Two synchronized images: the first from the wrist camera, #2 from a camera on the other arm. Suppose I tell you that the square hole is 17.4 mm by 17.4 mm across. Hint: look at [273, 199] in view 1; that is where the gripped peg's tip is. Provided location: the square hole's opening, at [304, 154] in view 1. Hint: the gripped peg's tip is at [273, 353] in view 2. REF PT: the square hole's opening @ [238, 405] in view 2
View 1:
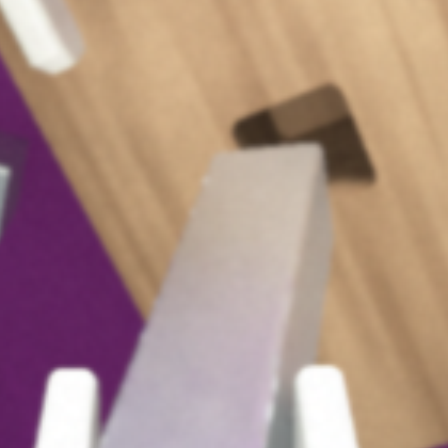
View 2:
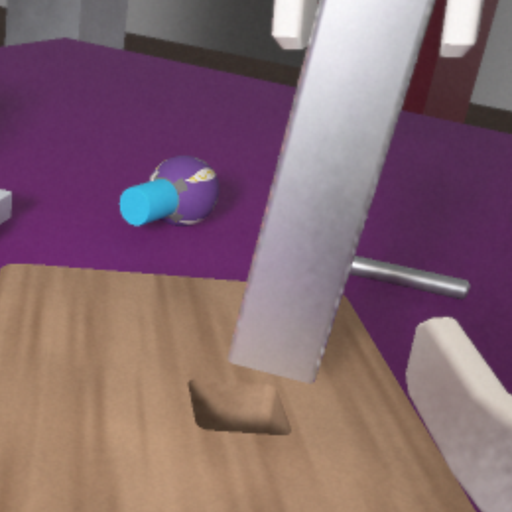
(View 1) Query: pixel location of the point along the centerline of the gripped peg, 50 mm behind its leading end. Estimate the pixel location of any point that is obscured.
[221, 397]
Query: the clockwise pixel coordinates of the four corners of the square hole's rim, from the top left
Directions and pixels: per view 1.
[226, 124], [337, 78], [381, 184], [273, 224]
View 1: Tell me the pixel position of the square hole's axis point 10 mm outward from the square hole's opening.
[302, 180]
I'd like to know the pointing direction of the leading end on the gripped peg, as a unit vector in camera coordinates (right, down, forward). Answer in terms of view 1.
[0.14, -0.52, 0.84]
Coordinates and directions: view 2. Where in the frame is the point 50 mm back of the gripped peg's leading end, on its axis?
[352, 75]
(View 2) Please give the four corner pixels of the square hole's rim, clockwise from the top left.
[186, 377], [275, 384], [294, 436], [196, 429]
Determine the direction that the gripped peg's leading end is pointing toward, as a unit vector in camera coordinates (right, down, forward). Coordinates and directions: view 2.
[-0.15, 0.88, 0.45]
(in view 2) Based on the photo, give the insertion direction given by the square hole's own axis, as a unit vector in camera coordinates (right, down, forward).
[-0.09, 0.89, 0.45]
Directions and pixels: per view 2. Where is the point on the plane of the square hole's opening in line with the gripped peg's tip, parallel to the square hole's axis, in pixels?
[262, 405]
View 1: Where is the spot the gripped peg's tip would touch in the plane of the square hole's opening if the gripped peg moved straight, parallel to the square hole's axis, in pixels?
[277, 169]
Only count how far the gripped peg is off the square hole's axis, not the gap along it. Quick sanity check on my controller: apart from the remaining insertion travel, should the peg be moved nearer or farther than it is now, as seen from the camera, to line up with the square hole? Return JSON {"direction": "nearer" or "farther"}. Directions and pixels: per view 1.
{"direction": "nearer"}
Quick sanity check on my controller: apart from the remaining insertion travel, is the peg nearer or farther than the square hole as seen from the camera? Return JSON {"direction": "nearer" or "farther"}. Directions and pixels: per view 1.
{"direction": "farther"}
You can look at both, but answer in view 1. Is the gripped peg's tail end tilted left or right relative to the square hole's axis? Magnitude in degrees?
left, 3°
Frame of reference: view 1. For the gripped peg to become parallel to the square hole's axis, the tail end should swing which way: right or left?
right
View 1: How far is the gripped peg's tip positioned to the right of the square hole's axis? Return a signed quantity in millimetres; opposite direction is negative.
-3.8
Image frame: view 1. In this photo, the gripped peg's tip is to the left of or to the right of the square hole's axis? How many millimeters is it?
left, 3.8 mm
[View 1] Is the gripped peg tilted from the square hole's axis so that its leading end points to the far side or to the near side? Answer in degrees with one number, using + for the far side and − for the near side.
-1
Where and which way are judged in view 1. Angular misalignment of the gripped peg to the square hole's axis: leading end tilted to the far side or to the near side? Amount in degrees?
near side, 1°
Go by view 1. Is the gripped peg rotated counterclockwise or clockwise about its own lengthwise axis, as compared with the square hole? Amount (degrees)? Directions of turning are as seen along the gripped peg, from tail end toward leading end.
clockwise, 15°
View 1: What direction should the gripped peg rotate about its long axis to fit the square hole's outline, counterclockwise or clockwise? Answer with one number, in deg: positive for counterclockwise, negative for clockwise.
15
